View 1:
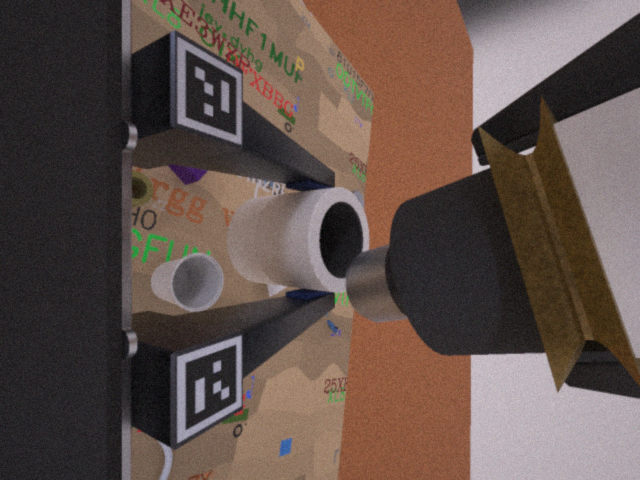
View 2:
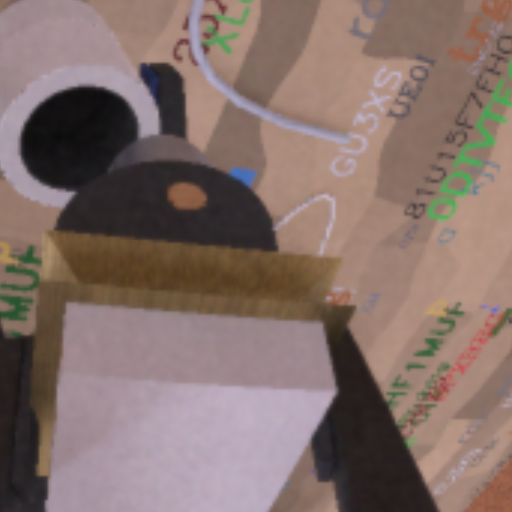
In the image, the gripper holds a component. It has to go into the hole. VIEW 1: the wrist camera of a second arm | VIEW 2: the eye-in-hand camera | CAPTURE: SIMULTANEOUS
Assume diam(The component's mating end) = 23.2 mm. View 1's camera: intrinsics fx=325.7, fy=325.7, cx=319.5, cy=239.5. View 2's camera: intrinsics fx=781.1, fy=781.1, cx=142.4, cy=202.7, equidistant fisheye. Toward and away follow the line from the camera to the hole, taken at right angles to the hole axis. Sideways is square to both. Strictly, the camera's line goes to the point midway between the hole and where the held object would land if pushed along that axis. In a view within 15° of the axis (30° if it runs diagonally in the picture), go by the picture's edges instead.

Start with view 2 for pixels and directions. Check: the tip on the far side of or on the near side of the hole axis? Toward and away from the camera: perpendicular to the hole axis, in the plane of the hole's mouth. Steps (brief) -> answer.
View 2: tip at (160, 170), hole at (80, 140)
View 1: tip at (364, 287), hole at (343, 240)
Let g be the gap along the axis, d the offset away from view 2's camera, and s the offset to the right in view 2
s ≈ 13.1 mm
In view 2 it looks 13.0 mm out along the axis: 0.56 g + 0.83 d - 0.06 s = 13.0
In view 1 it looks 7.2 mm out along the axis: 0.82 g - 0.51 d + 0.25 s = 7.2
Solving: g = 10.6 mm, d = 9.4 mm
Answer: Far side

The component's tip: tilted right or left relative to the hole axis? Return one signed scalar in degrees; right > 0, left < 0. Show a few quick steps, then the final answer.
Tip at (160, 170)
50 mm back along its center line: (168, 348)
If it were straight, that would be at (246, 327)
The difference has a component of 79.4 px left
At about 5.76 px/mm, that's 79.4 / 5.76 = 13.8 mm
Its tail end leans asin(13.8 / 50) = 16° that way, so its tip points right
Answer: +16
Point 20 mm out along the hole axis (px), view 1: (394, 240)
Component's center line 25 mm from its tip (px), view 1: (434, 273)
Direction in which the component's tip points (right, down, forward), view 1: [-0.70, 0.26, 0.67]
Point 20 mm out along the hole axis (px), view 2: (101, 190)
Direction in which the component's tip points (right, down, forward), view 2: [-0.01, -0.65, 0.76]
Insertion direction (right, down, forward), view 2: [-0.28, -0.58, 0.77]
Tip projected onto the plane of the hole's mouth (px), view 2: (146, 145)
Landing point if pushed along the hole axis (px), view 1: (338, 284)

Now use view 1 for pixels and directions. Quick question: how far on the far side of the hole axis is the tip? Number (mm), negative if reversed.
-1.4
